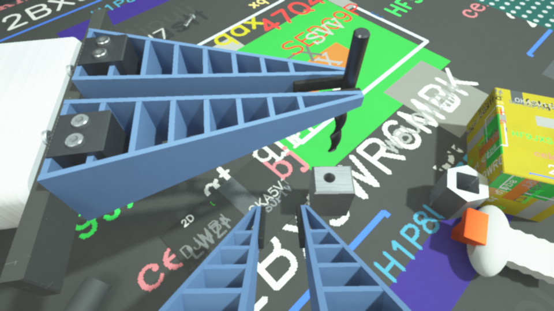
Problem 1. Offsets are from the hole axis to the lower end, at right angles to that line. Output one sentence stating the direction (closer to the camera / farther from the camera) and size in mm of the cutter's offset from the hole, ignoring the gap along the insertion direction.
The cutter is 2 mm farther from the camera.

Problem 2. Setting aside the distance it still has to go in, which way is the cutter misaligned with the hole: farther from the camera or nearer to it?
Farther

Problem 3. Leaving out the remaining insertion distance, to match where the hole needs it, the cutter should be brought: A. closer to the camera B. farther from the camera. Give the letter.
A

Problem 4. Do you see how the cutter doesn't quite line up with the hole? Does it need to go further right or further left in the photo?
It needs to go further right.

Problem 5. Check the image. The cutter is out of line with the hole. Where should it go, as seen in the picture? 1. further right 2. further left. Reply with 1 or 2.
1
